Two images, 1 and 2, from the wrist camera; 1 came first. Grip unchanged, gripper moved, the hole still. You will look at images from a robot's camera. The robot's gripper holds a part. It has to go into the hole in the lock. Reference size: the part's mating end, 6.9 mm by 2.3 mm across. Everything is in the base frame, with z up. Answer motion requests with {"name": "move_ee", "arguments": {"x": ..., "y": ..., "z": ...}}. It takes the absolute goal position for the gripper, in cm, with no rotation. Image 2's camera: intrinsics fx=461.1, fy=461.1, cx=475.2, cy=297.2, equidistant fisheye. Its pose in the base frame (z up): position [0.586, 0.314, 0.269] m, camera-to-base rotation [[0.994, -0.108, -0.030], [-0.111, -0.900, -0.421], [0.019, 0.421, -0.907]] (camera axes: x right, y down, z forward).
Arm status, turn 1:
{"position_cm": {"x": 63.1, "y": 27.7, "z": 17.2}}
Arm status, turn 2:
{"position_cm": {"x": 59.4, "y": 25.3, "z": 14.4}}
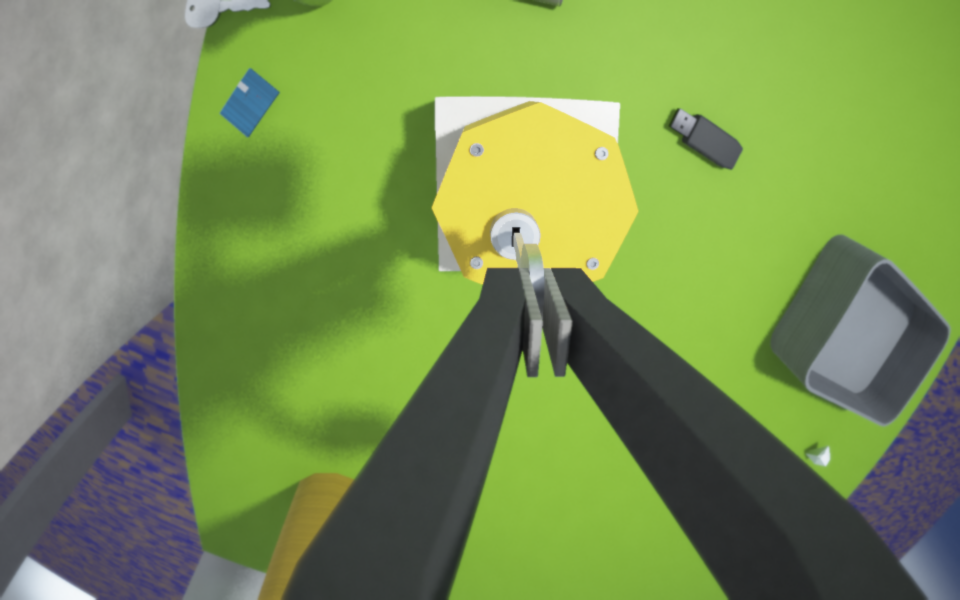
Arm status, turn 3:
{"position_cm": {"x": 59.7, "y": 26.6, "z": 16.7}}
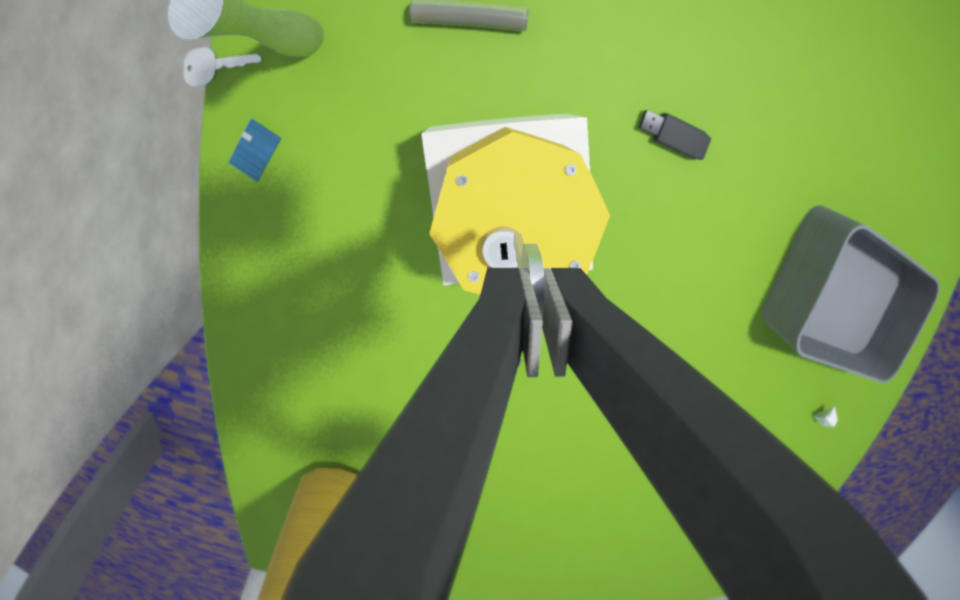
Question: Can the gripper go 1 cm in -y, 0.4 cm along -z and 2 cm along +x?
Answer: {"name": "move_ee", "arguments": {"x": 61.7, "y": 25.6, "z": 16.3}}
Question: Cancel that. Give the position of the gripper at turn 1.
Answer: {"x": 63.1, "y": 27.7, "z": 17.2}
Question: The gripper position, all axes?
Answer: {"x": 59.7, "y": 26.6, "z": 16.7}
